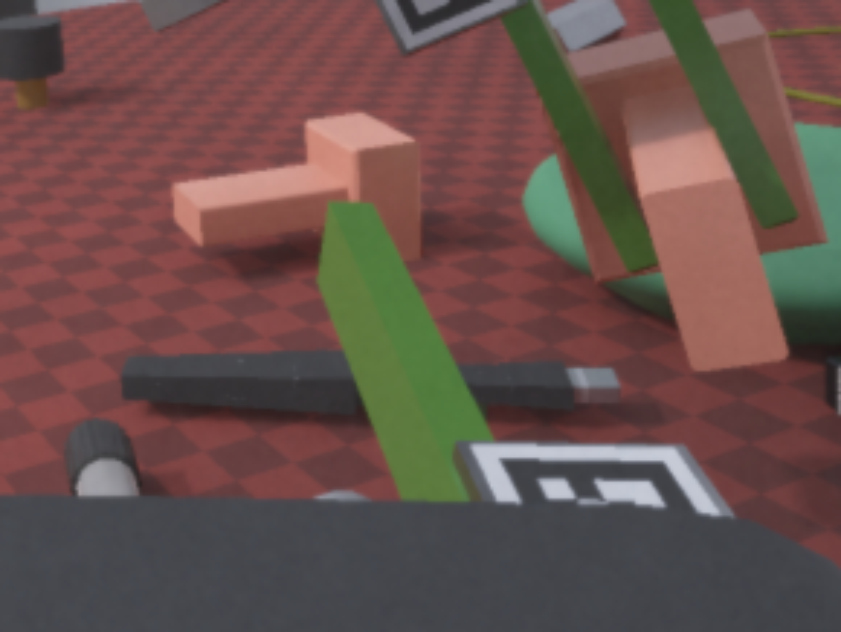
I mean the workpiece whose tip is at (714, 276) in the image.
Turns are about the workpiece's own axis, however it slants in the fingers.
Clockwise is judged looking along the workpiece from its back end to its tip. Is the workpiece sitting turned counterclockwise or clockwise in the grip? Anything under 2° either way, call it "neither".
Counterclockwise
